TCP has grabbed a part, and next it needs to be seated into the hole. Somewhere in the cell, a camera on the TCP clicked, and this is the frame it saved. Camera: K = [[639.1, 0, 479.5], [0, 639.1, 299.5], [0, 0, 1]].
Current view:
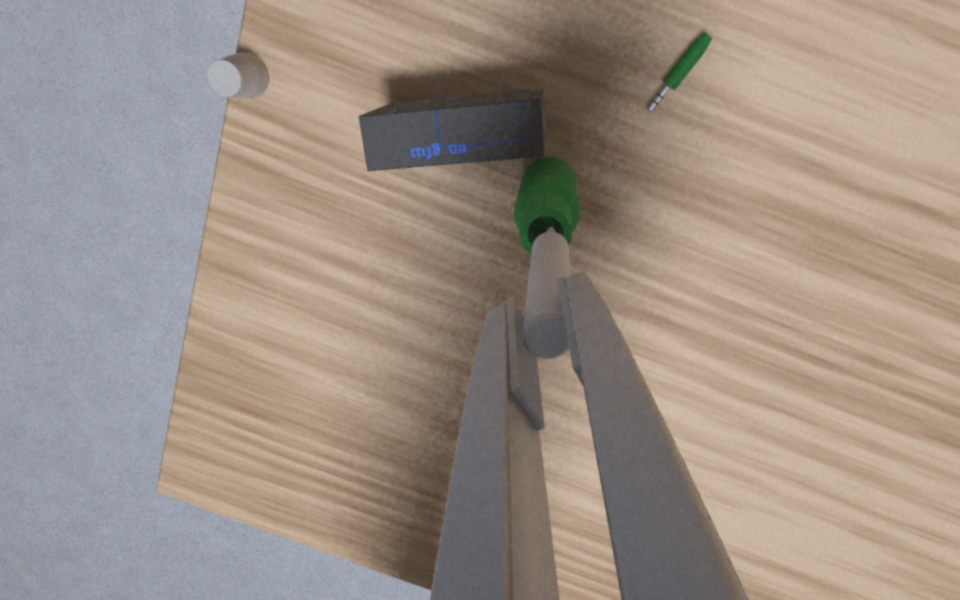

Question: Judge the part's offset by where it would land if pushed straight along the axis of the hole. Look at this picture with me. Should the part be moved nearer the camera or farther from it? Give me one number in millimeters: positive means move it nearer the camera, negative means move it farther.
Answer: -3 mm
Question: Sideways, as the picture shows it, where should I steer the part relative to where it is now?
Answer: Further left
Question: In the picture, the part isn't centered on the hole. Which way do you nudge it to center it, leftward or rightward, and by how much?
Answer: Leftward, 2 mm
